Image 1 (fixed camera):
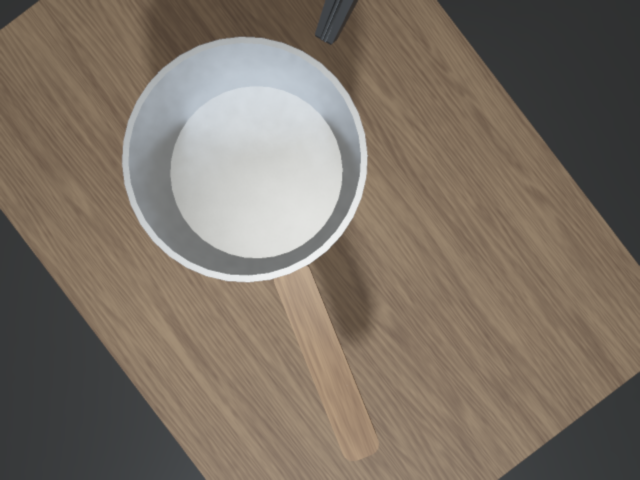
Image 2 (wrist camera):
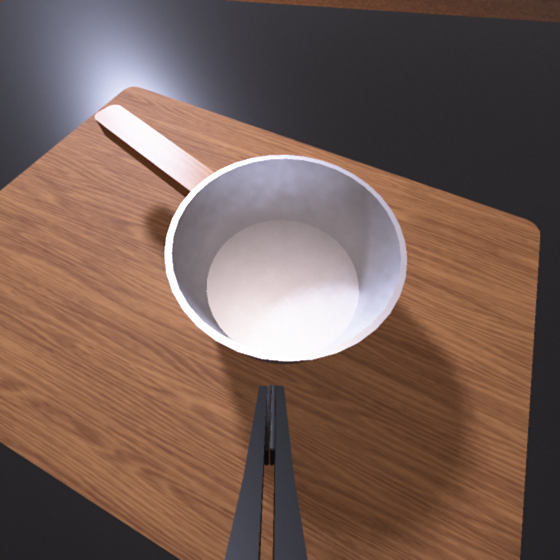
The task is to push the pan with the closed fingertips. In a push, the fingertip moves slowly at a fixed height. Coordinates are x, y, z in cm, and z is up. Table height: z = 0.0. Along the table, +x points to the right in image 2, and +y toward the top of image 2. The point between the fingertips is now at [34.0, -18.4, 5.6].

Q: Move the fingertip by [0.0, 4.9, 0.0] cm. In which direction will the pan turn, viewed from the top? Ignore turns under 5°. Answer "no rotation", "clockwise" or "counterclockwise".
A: no rotation

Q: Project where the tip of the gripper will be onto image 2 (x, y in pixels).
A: [273, 295]

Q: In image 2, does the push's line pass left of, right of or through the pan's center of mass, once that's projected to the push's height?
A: Through it
